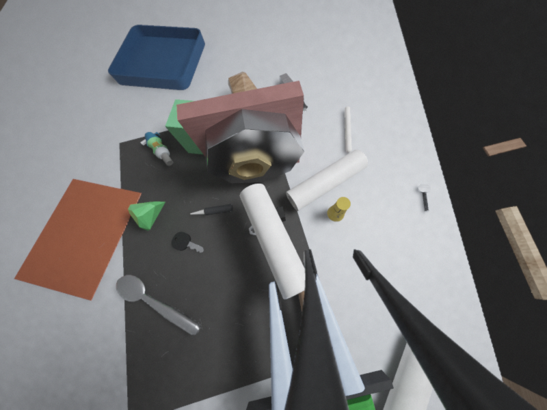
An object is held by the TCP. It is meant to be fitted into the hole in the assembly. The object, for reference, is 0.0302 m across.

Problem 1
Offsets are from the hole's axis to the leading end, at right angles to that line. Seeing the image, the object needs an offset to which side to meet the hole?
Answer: The right

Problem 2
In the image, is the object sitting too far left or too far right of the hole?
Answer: Left

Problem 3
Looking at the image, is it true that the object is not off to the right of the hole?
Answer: Yes

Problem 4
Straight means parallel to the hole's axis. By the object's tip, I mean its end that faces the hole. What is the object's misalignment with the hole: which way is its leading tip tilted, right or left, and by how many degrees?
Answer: Left, 13 degrees

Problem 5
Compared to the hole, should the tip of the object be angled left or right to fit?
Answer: Right.

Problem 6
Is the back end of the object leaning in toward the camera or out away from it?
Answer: toward

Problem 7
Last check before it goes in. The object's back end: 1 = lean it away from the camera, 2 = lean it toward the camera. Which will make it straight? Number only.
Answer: 1
